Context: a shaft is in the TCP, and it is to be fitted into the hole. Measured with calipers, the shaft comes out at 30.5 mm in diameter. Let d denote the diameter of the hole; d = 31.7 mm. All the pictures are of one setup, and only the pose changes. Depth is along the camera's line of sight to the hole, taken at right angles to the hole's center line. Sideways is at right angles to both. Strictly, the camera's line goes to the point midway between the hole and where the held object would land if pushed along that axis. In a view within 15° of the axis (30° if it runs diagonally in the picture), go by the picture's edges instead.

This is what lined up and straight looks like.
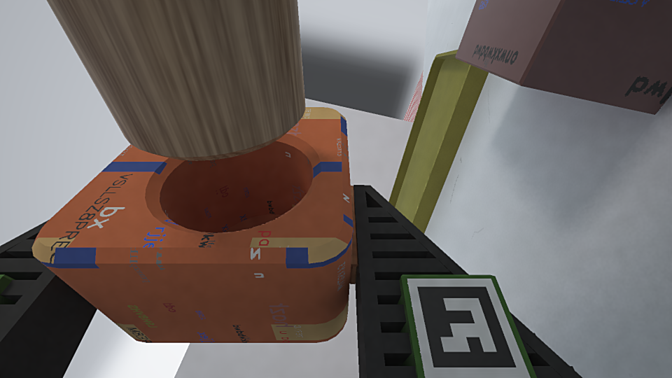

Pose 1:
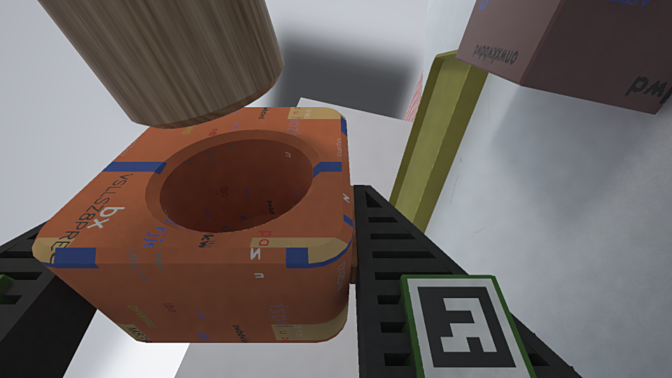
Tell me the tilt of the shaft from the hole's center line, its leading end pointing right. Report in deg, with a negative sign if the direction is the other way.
11.1

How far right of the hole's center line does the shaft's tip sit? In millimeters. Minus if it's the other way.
-0.3

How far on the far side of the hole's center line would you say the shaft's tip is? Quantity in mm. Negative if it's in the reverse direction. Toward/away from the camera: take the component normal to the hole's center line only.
8.2

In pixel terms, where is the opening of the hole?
(238, 169)

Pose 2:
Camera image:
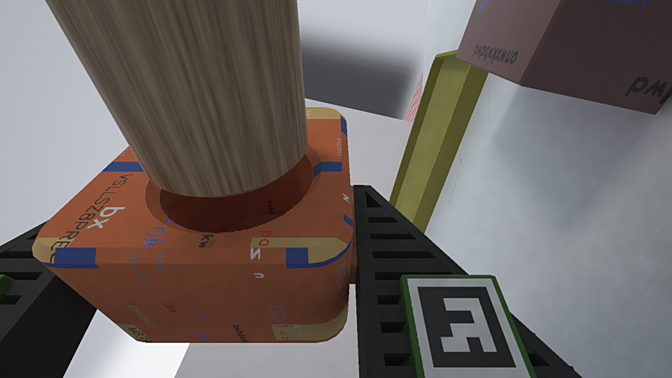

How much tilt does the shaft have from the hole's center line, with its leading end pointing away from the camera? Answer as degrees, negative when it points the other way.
0.2

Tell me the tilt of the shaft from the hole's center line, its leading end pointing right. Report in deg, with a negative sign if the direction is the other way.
0.2

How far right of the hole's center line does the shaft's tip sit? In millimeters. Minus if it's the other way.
0.0

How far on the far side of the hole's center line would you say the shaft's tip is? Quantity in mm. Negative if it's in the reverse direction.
0.0

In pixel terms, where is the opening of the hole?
(238, 169)

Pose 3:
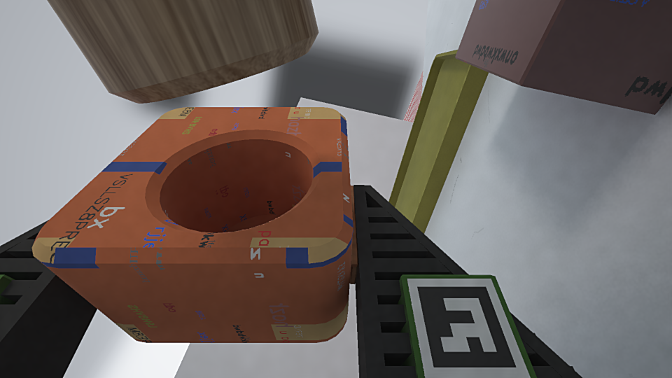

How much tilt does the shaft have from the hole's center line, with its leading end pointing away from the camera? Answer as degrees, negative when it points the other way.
-11.8

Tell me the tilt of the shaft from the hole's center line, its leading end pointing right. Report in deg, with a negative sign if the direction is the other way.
9.2

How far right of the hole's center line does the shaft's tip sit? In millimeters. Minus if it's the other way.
2.5

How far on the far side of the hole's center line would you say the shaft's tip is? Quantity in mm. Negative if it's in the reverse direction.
-4.2

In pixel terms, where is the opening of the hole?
(238, 169)

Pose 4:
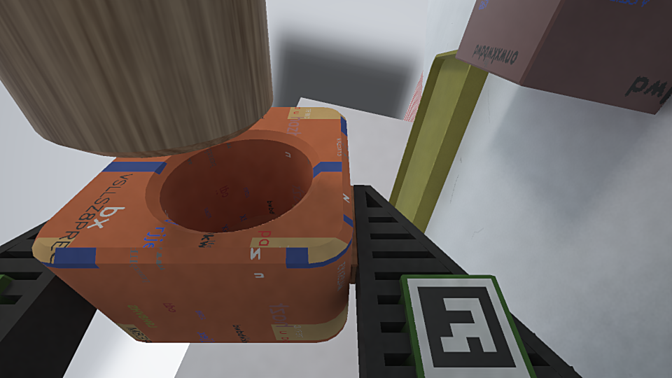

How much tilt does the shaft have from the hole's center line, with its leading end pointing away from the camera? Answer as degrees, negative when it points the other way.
0.0

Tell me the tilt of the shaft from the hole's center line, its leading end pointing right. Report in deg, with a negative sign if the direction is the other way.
-4.3

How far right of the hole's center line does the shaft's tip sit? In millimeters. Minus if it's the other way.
-7.1

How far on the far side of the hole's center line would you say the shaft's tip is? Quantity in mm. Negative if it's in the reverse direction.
-4.1

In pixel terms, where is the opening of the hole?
(238, 169)

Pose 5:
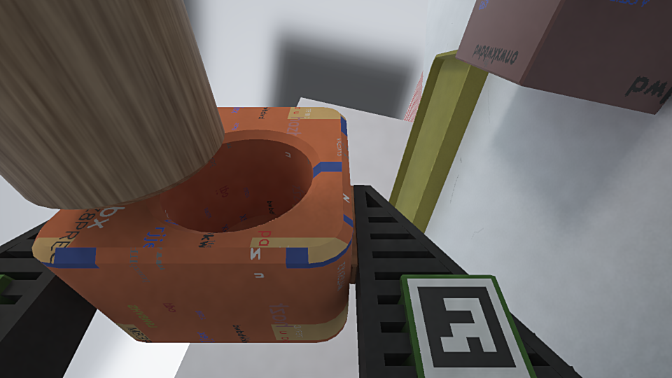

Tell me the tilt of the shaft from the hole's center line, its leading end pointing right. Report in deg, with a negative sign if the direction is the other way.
0.9

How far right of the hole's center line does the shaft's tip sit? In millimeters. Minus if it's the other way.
-15.4

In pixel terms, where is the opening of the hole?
(238, 169)

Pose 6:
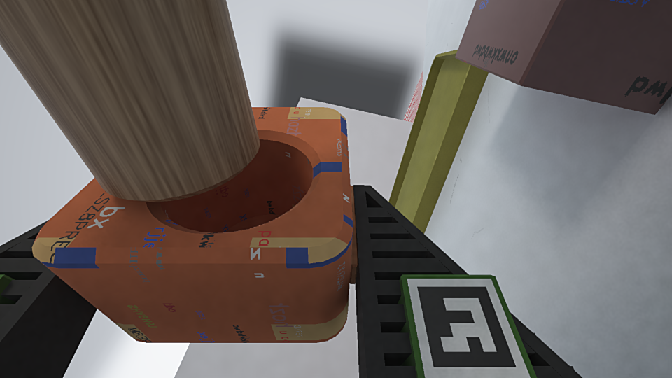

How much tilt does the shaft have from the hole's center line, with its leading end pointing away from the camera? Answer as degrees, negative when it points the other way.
-3.9

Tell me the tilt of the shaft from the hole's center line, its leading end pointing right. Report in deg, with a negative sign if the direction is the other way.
0.7

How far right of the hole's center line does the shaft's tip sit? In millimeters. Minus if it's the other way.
-8.6

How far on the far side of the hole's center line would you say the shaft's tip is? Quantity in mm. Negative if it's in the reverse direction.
6.3

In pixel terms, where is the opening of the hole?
(238, 169)

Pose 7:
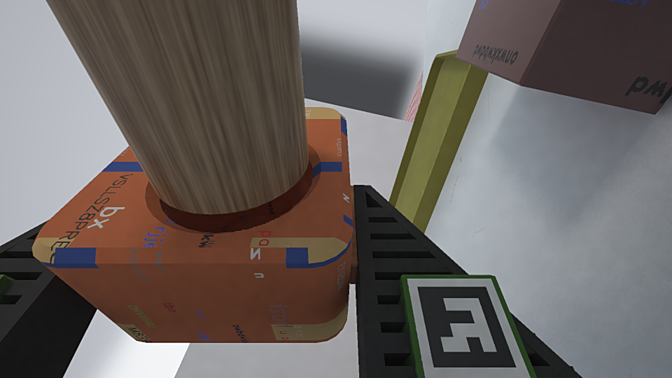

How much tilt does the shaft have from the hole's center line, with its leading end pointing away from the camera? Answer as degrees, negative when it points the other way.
0.0

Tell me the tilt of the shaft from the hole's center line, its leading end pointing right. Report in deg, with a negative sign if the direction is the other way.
0.0

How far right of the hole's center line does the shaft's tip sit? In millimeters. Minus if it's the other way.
-0.1

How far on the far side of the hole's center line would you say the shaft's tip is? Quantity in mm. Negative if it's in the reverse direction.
0.1

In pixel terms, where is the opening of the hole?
(238, 169)
